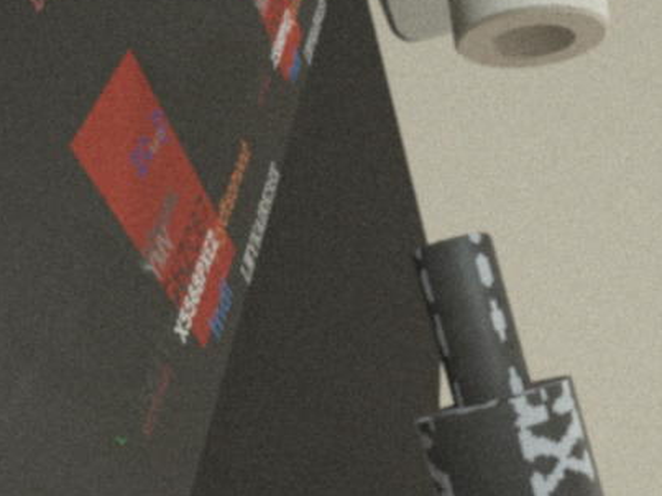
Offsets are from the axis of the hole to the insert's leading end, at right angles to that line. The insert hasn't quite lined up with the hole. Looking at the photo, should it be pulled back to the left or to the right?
It should be pulled back to the right.
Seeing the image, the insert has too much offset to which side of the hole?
The left
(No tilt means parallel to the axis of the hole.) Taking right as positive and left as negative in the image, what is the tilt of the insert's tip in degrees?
-8°
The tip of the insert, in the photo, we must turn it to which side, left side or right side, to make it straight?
right
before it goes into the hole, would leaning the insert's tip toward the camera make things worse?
no
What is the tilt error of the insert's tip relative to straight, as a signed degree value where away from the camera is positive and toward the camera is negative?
+2°
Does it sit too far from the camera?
Yes.
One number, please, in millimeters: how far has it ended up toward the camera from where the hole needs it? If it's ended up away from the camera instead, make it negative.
-1 mm
